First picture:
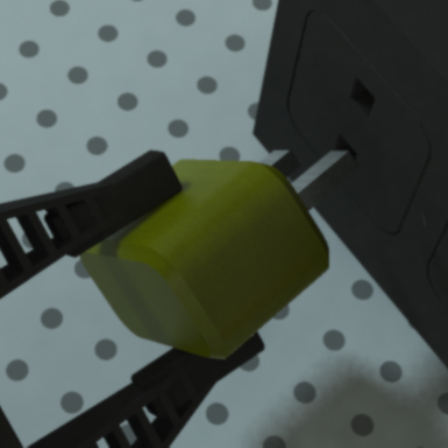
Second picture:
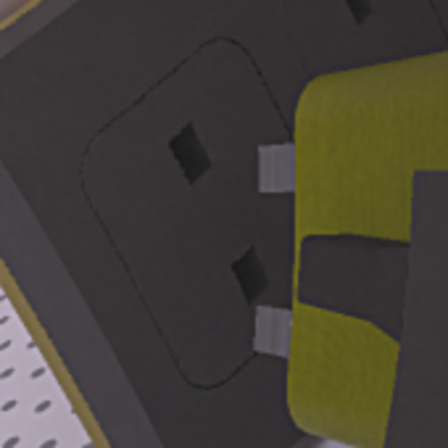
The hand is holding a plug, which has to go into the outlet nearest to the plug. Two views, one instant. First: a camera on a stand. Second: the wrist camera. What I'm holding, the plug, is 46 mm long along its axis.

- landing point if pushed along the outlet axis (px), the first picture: (349, 136)
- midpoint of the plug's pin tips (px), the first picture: (316, 157)
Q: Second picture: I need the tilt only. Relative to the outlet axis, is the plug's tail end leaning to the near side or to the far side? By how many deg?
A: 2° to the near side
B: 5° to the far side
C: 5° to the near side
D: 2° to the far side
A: B
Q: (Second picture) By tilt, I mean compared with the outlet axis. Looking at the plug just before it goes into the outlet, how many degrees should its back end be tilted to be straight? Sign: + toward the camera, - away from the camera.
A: +5°
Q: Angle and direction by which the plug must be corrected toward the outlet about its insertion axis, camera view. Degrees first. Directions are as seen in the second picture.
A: 35° counterclockwise
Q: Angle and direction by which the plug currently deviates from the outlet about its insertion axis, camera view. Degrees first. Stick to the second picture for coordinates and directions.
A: 35° clockwise
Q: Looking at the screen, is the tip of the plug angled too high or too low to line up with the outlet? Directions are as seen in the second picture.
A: Too low
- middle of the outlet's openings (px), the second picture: (224, 216)
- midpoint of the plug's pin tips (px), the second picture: (266, 248)
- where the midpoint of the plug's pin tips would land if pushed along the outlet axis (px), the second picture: (234, 242)
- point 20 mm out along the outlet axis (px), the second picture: (307, 227)
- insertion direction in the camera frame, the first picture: [0.82, -0.49, 0.31]
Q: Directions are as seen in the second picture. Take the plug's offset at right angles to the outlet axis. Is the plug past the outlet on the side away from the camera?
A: Yes
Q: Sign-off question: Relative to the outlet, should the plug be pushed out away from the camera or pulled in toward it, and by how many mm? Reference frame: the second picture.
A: In toward the camera, 2.9 mm
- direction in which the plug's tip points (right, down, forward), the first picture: [0.74, -0.57, 0.35]
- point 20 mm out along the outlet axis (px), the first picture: (272, 179)
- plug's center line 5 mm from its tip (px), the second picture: (289, 249)
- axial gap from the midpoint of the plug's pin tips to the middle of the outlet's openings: 8.1 mm
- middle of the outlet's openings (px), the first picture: (353, 126)
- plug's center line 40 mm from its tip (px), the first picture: (164, 283)
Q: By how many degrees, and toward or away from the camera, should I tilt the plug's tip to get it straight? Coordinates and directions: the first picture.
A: 2 degrees, toward the camera.
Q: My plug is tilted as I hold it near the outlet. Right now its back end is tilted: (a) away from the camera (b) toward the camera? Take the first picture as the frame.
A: b
